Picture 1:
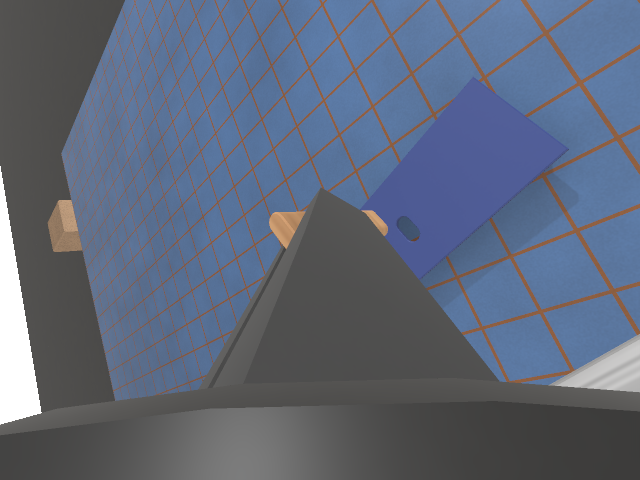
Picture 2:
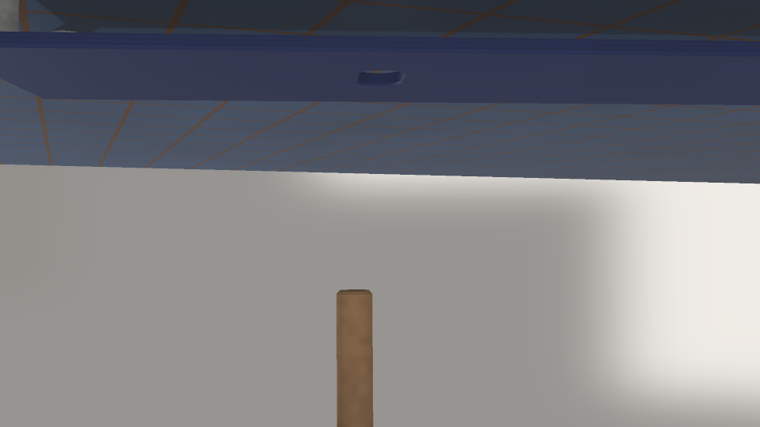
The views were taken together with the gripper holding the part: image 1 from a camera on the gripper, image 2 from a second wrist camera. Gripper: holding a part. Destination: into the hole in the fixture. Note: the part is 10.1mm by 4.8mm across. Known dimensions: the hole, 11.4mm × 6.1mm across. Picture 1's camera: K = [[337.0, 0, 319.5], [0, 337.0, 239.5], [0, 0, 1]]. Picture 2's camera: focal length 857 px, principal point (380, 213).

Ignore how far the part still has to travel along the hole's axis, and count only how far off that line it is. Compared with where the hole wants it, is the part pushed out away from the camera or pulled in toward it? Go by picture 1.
Pulled in
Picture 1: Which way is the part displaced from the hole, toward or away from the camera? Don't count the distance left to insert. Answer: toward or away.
toward
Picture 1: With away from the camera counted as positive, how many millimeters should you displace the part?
2.7 mm
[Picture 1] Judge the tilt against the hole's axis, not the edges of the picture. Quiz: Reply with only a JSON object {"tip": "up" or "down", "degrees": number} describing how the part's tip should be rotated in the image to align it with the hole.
{"tip": "down", "degrees": 2}
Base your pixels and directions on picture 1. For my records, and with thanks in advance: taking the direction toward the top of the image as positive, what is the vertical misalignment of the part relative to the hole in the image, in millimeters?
+2.4 mm
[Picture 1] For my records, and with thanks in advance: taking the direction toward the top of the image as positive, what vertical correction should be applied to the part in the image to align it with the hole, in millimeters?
-2.4 mm
